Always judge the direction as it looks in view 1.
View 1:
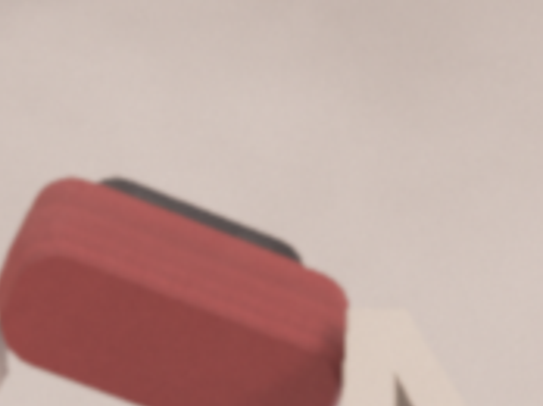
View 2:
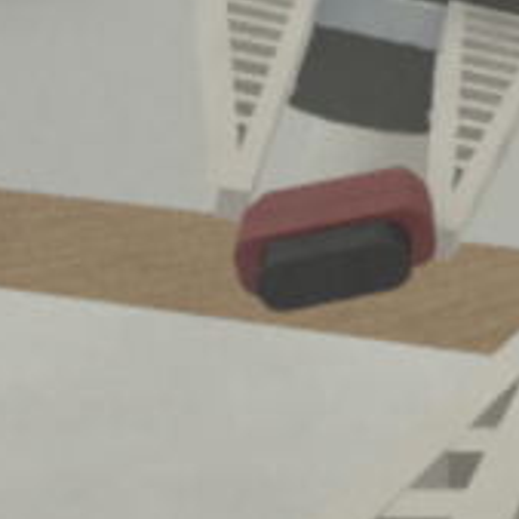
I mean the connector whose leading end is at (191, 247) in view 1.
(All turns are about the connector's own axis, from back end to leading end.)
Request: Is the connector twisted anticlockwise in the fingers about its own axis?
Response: No
